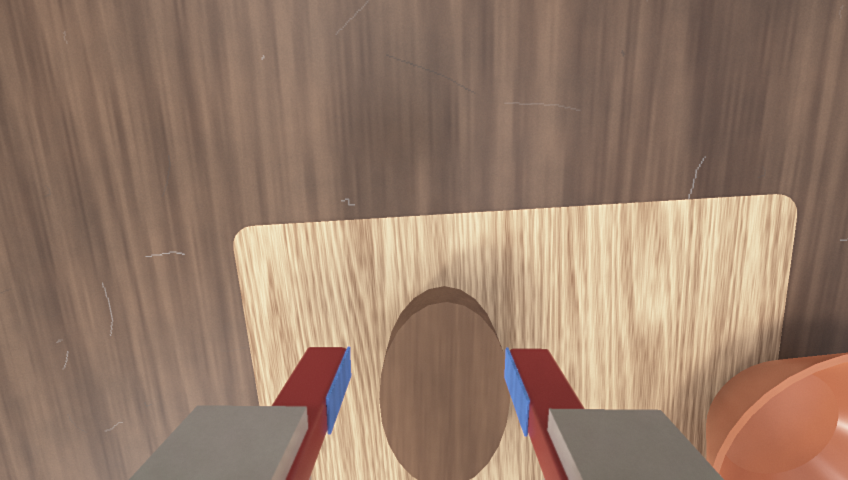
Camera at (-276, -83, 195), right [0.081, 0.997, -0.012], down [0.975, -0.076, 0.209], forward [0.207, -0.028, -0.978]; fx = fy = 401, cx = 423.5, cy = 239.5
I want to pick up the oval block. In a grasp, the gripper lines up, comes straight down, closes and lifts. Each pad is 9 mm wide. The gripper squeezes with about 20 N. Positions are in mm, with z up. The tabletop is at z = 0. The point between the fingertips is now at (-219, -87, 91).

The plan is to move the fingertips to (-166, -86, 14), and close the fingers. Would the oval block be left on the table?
Yes.

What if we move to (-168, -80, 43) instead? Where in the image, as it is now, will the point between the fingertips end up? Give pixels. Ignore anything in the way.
(455, 413)

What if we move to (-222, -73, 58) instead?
(466, 305)
